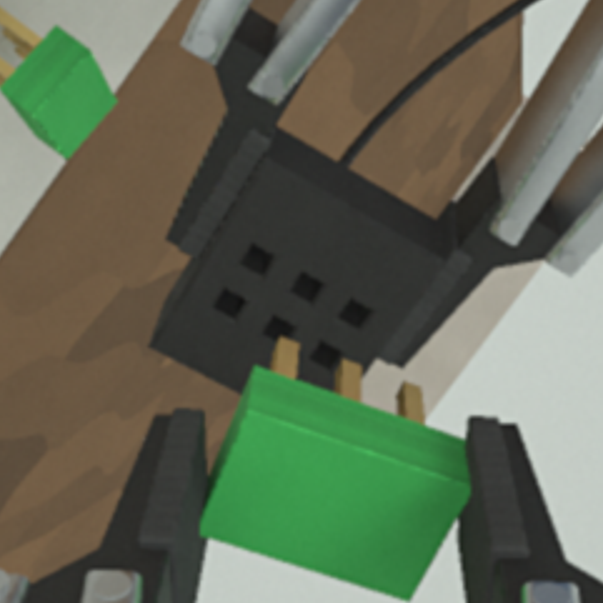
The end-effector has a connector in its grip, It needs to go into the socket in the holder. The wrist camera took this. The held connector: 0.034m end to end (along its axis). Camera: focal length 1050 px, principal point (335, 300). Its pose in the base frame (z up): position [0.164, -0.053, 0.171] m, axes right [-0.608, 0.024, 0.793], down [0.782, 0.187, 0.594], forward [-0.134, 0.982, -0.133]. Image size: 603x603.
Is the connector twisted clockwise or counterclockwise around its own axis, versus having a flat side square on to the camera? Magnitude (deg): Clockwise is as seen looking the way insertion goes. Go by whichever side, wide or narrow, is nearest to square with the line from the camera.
Clockwise, 20 deg
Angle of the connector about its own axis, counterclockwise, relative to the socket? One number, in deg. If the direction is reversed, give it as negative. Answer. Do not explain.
10
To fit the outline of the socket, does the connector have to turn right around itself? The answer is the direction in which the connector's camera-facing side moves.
Yes
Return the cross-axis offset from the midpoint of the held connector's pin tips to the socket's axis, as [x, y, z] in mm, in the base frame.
[5.9, -0.1, -7.8]
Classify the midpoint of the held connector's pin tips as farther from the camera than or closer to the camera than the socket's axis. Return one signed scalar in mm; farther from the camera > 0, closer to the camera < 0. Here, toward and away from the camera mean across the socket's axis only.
-0.7
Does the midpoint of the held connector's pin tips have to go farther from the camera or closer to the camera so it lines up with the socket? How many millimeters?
Farther, 0.7 mm
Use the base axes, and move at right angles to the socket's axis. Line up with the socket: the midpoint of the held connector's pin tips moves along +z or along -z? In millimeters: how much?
-z, 7.8 mm
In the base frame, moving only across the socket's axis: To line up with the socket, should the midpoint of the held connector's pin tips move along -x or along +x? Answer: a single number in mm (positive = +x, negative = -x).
5.9
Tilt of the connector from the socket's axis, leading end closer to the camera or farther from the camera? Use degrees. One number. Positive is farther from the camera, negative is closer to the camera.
0
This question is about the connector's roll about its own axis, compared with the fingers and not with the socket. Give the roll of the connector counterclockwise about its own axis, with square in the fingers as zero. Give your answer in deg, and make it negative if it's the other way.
-21
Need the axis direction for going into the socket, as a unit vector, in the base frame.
[-0.48, 0.79, -0.37]
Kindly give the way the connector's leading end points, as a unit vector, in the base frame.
[-0.48, 0.79, -0.37]
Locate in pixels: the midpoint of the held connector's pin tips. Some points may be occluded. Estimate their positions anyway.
(335, 396)
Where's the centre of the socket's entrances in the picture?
(291, 310)
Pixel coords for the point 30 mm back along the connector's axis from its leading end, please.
(333, 496)
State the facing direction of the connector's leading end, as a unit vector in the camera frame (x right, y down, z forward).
[0.01, -0.45, 0.89]
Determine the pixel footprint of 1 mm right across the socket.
4.7
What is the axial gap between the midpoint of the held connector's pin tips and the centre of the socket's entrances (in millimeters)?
34.4 mm
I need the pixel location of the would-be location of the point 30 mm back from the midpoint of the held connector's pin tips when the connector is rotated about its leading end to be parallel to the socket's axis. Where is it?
(333, 496)
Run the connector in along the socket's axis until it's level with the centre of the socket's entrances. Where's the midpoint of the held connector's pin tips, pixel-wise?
(337, 310)
